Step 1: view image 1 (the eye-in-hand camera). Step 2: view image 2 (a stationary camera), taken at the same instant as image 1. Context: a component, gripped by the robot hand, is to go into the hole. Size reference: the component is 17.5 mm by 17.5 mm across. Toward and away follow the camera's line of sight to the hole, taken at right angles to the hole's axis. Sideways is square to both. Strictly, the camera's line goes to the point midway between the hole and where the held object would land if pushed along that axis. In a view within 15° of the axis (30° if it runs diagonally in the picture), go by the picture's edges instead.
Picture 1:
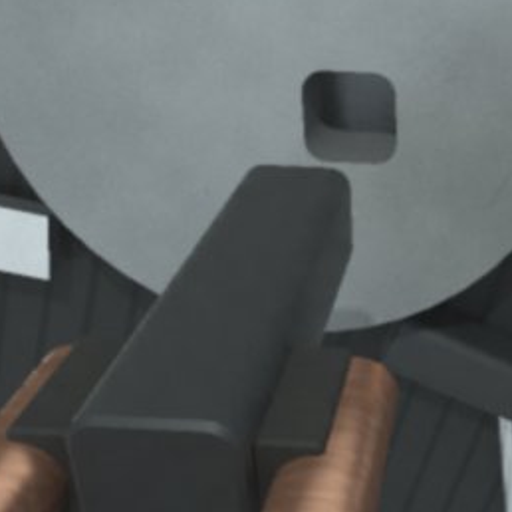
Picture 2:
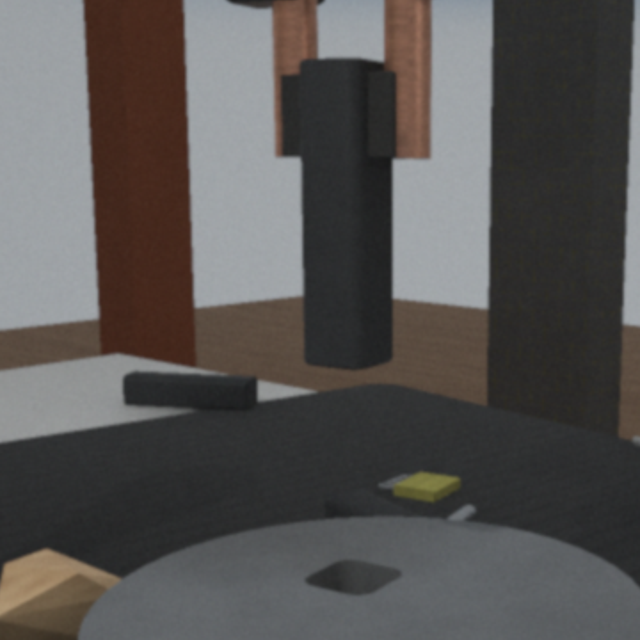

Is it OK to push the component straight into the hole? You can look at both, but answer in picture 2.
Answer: Yes. It's lined up and straight, so slide it straight in.
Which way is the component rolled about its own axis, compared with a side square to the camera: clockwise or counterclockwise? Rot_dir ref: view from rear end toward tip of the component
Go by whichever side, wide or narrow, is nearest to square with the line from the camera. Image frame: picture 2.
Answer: clockwise
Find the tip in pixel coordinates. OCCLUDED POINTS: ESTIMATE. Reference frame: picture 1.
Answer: (300, 214)
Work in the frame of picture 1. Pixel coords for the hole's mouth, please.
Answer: (349, 118)
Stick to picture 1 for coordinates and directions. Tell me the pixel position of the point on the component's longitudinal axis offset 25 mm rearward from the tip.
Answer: (265, 281)
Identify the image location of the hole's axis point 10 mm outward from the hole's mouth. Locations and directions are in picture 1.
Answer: (342, 132)
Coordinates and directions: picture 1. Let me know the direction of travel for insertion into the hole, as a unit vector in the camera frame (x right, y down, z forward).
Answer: [0.03, -0.49, 0.87]
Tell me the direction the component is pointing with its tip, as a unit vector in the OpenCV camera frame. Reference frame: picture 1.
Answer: [0.03, -0.49, 0.87]
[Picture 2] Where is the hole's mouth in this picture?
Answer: (353, 576)
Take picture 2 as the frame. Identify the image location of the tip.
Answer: (349, 362)
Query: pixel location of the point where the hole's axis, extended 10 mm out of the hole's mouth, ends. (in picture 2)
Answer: (353, 539)
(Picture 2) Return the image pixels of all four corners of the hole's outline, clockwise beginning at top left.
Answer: (296, 582), (345, 557), (409, 571), (363, 598)
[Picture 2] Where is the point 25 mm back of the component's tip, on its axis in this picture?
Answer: (348, 261)
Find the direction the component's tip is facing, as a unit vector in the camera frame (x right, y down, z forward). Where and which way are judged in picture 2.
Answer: [-0.02, 0.98, 0.18]
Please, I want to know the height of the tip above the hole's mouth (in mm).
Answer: 55.9
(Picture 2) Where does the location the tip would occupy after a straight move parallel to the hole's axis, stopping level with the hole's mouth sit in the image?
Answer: (350, 577)
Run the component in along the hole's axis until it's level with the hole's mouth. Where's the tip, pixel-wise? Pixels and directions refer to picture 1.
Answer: (350, 114)
